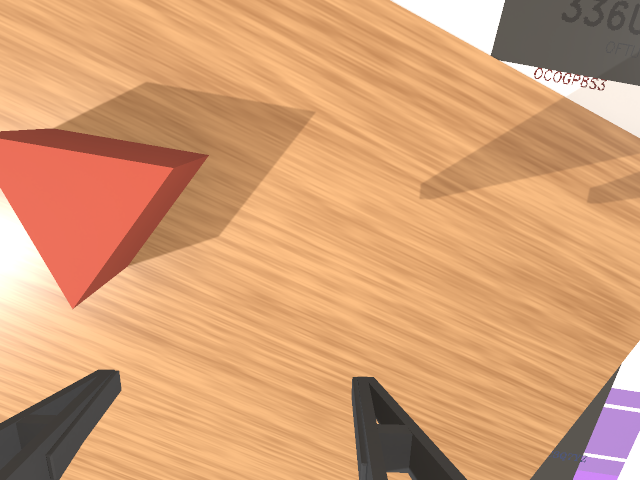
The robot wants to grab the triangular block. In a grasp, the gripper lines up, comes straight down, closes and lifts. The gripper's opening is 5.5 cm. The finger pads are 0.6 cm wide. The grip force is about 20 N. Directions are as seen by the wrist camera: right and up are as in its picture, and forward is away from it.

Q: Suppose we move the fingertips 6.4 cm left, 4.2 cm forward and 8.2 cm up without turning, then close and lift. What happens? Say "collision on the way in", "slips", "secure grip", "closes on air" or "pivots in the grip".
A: closes on air

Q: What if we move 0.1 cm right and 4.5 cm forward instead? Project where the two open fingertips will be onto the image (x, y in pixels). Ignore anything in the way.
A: (185, 337) and (345, 341)

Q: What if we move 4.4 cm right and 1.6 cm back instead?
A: (304, 405) and (578, 413)
